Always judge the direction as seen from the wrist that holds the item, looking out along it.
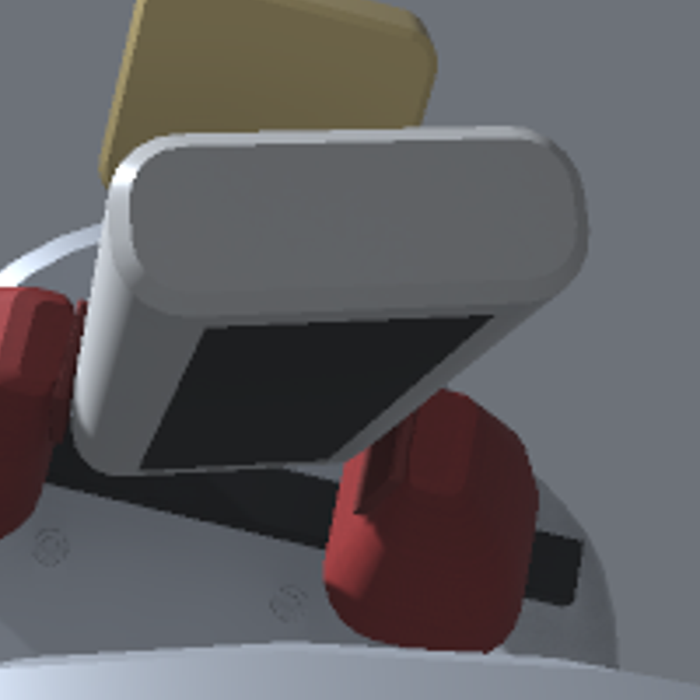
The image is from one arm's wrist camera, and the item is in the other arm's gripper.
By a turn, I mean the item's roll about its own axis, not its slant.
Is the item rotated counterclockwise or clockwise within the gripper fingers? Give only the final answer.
Clockwise
